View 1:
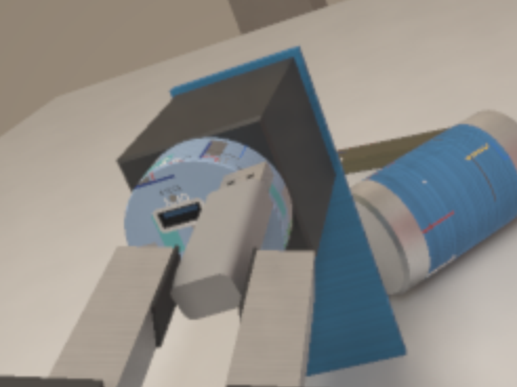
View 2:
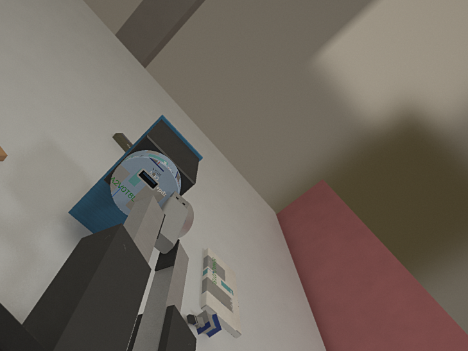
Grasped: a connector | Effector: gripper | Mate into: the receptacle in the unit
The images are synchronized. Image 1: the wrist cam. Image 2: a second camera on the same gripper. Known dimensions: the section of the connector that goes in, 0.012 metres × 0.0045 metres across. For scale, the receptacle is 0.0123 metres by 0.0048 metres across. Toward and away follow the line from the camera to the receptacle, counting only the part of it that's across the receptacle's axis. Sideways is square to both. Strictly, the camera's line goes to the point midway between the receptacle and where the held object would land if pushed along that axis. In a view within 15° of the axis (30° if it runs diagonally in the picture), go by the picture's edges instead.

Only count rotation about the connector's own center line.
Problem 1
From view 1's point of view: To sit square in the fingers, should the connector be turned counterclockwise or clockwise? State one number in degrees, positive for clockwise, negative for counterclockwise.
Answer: 24
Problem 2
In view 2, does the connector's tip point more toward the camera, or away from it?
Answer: away
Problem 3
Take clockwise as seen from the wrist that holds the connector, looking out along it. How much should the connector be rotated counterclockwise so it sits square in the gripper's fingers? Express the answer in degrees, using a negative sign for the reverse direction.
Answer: -24
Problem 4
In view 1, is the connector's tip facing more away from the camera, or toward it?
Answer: away
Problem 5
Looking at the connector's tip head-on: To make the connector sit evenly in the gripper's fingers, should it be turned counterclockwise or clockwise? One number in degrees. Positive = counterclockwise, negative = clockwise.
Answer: 24
